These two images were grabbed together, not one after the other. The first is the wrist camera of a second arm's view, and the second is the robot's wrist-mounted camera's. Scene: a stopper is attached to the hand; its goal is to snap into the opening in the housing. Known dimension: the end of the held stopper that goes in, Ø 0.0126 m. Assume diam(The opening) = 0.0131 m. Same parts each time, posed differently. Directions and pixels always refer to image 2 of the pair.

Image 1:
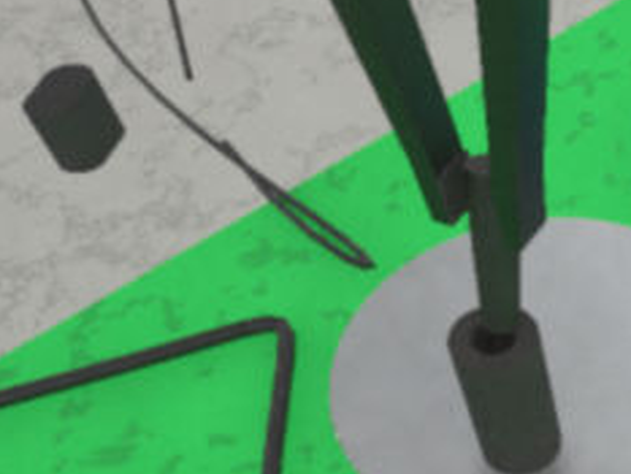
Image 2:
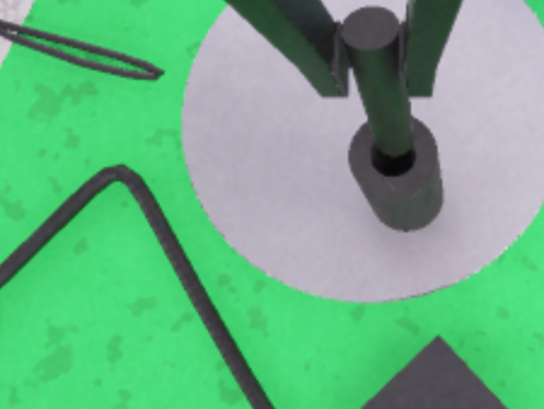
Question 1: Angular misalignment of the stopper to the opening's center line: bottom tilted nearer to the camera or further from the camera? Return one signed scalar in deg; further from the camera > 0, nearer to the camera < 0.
-16
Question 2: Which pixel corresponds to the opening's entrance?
(393, 154)
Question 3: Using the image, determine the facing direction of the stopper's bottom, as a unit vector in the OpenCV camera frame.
[0.05, 0.49, 0.87]

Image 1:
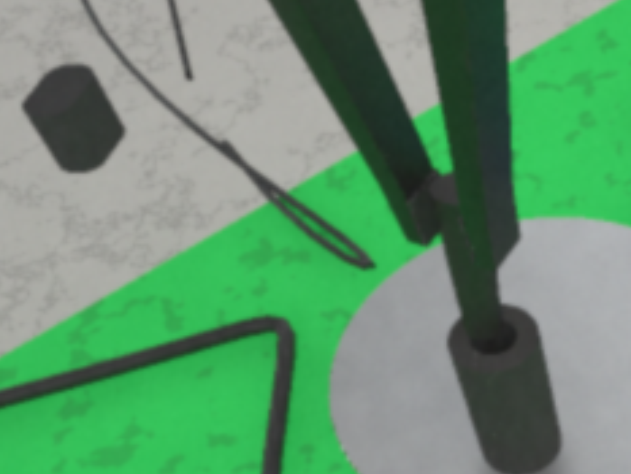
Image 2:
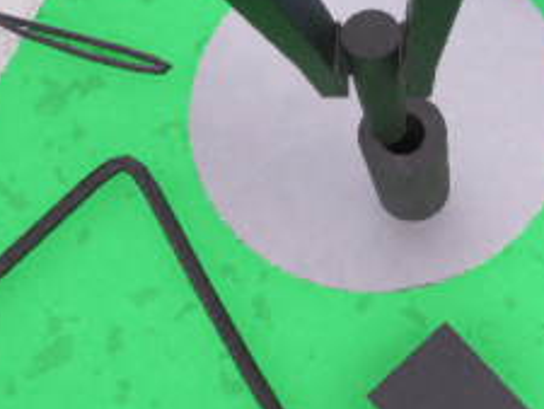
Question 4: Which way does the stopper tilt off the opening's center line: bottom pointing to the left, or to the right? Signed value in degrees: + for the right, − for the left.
-2
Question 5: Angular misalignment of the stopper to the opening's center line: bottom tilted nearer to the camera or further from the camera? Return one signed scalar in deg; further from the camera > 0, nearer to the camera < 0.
-5
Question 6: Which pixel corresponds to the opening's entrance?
(402, 133)
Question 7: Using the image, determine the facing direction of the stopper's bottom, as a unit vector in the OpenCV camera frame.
[-0.01, 0.37, 0.93]
